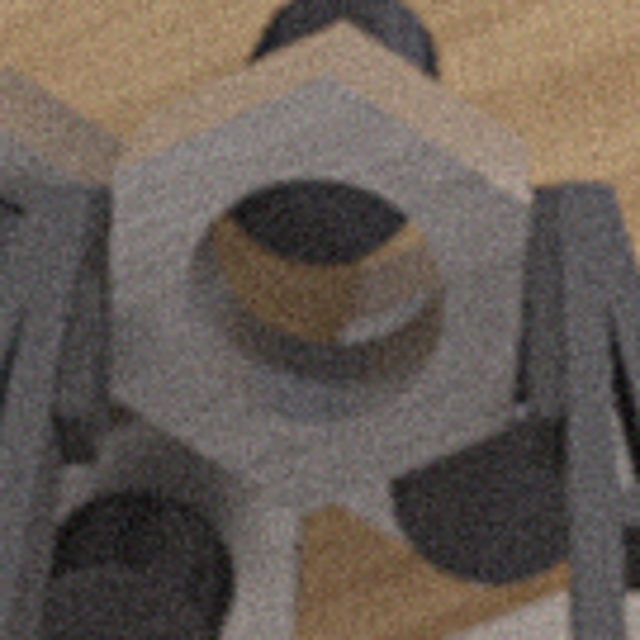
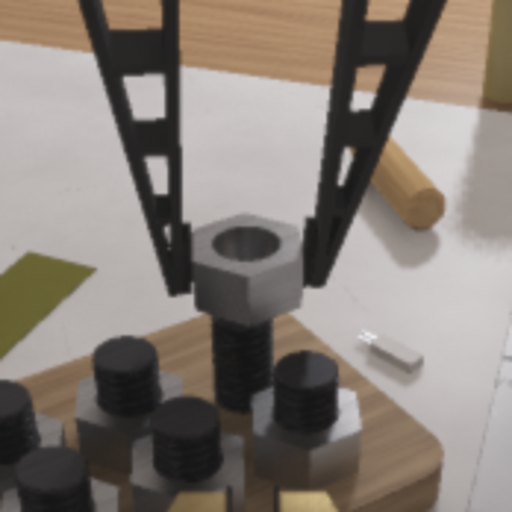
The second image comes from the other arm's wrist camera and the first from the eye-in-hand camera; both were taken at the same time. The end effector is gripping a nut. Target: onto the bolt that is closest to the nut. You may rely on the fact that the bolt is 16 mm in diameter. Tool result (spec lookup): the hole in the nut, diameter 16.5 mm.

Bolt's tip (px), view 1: (318, 166)
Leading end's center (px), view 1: (331, 231)
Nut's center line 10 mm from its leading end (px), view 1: (319, 282)
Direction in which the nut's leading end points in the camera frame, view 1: [0.01, -0.32, 0.95]
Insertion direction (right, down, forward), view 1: [0.01, -0.32, 0.95]
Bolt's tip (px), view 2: (241, 311)
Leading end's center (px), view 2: (247, 293)
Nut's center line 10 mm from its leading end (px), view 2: (246, 256)
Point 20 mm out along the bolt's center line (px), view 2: (239, 239)
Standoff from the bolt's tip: 7 mm
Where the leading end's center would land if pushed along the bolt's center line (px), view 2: (248, 316)
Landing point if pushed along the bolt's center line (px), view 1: (338, 200)

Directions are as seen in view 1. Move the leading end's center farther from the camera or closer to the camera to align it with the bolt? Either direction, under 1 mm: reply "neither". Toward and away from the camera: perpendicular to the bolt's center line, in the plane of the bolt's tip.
Closer

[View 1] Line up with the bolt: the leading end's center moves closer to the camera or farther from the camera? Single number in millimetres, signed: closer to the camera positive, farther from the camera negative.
2

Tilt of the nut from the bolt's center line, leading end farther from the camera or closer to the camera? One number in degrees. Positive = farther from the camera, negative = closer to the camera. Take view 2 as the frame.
0
